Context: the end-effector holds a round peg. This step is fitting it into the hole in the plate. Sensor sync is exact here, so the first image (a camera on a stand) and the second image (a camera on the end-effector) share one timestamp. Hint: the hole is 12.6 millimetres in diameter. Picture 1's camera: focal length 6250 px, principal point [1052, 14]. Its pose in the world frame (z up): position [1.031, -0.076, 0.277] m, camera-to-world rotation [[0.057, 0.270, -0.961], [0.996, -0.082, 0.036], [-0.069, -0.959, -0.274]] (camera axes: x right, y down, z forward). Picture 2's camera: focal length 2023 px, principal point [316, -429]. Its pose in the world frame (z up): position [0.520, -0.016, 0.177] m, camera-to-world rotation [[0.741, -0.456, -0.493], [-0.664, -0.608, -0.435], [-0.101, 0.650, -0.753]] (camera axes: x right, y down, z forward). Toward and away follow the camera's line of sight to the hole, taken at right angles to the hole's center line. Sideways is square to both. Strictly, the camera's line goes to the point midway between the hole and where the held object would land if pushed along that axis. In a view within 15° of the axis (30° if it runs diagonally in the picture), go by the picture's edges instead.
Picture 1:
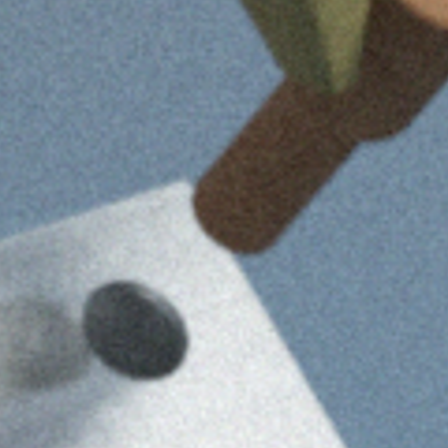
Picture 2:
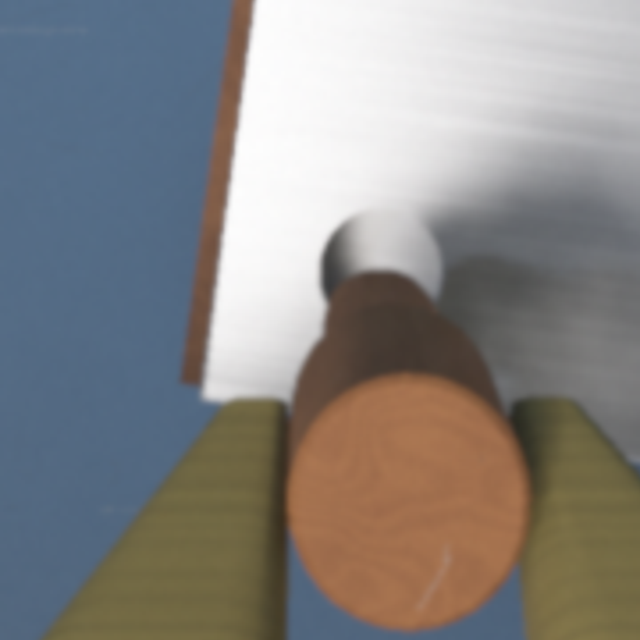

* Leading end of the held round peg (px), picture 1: [236, 212]
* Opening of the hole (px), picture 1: [136, 330]
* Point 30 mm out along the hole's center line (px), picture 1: [253, 192]
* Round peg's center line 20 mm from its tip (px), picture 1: [317, 116]
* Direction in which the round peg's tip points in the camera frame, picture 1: [-0.50, 0.51, 0.70]
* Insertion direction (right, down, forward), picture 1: [-0.51, 0.51, 0.69]
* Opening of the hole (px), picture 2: [379, 272]
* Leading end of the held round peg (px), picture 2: [380, 328]
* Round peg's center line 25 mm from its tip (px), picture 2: [392, 400]
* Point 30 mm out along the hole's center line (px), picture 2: [391, 339]
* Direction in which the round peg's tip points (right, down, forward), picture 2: [-0.01, 0.15, 0.99]
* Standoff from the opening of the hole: 25 mm
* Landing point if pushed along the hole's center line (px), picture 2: [372, 274]
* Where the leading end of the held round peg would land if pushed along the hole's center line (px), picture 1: [139, 326]
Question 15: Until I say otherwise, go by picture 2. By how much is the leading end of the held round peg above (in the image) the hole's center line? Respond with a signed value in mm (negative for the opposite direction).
0
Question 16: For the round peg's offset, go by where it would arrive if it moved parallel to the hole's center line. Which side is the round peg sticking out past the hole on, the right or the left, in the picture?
left
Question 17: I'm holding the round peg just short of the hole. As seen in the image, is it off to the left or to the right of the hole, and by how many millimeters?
To the left, 1 mm
